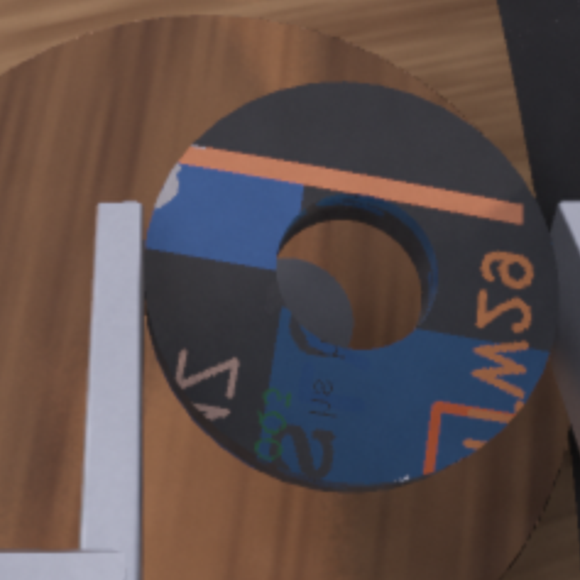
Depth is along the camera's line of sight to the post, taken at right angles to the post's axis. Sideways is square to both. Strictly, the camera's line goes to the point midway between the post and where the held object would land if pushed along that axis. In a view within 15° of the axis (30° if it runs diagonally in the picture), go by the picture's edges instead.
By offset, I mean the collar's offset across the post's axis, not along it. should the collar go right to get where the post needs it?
no
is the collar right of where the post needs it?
yes
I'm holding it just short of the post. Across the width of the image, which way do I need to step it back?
To the left.
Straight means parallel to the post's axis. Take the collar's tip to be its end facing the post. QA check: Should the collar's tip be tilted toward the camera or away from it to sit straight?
The tip should be tilted 3° toward the camera.
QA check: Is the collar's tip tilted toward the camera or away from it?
The tip is tilted 3° away from the camera.
